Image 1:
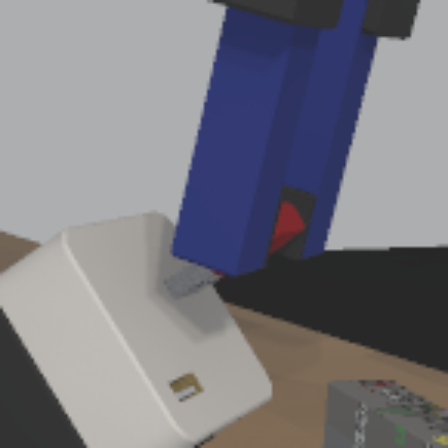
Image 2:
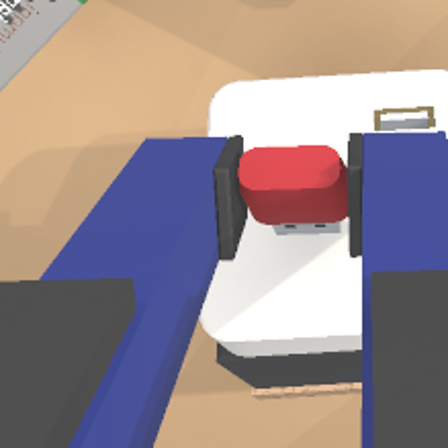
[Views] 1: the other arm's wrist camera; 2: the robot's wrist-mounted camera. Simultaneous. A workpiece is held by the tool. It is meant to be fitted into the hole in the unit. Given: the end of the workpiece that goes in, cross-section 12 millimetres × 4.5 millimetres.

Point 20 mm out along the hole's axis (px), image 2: (404, 74)
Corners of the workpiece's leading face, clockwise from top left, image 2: (276, 211), (340, 209), (341, 233), (275, 235)
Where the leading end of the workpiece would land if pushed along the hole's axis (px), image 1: (174, 291)
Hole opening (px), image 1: (186, 386)
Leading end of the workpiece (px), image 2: (308, 222)

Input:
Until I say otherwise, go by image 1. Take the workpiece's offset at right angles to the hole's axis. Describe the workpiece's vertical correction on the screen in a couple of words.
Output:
Move it down
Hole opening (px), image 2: (404, 118)
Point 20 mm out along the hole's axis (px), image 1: (260, 339)

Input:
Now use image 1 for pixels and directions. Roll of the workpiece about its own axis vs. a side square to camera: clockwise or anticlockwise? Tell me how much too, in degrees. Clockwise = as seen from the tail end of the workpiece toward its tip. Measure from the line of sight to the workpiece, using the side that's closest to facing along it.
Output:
9° clockwise

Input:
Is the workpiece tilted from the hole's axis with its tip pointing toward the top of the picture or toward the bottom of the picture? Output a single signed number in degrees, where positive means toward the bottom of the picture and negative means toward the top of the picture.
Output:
0

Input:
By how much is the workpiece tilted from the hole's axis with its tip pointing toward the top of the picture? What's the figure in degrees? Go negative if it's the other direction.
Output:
0
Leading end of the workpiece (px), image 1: (180, 288)
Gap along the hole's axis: 1.7 mm
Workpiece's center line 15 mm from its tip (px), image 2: (299, 197)
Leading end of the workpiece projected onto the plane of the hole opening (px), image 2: (309, 224)

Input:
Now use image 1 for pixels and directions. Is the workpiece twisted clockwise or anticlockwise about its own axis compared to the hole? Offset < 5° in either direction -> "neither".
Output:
neither

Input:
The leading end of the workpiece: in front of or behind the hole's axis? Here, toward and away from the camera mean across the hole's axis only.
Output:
Behind

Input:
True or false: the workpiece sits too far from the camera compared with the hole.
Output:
True
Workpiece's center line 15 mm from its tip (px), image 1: (232, 253)
